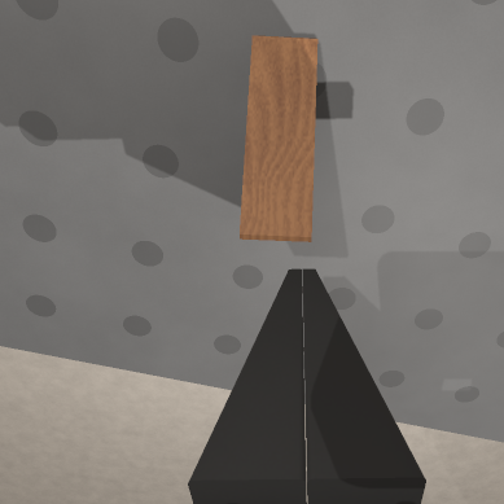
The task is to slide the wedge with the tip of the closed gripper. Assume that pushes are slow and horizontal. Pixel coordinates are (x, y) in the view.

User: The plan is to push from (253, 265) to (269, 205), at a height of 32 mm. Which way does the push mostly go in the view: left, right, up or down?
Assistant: up

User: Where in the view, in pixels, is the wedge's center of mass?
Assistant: (280, 150)

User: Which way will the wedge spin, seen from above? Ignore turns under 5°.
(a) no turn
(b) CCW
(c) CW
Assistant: a
